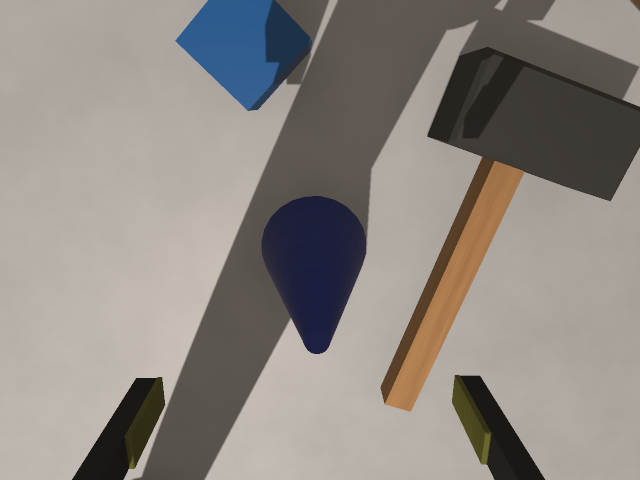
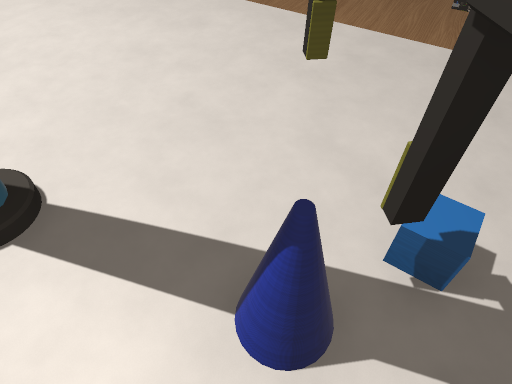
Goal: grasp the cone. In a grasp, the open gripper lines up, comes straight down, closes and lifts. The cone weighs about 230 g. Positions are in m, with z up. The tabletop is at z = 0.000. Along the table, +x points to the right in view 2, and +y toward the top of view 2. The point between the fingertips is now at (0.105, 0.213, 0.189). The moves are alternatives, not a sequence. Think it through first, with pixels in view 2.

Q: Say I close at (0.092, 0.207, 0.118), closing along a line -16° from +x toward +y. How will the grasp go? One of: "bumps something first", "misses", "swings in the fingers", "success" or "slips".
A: Open fingertips: (217, 210) and (387, 252)
Their height above the table: 0.118 m
Way in: clear.
The fingers overlap it by 0.020 m from their tips.
Width at the pads: 0.020 m
Once gripped, the pads press on it about 15° from head-on.
Weight: about 230 g
Center of mass: (288, 294), 0.001 m horizontally from the middle of where it's gripped
The pads can hold that.
Answer: success

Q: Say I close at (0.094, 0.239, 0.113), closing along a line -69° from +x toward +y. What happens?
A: Open fingertips: (268, 145) and (335, 253)
Their height above the table: 0.113 m
Way in: clear.
The fingers overlap it by 0.016 m from their tips.
They only catch its edge, so the first finger pushes it aside.
Answer: A finger catches its edge, and pushes it aside.
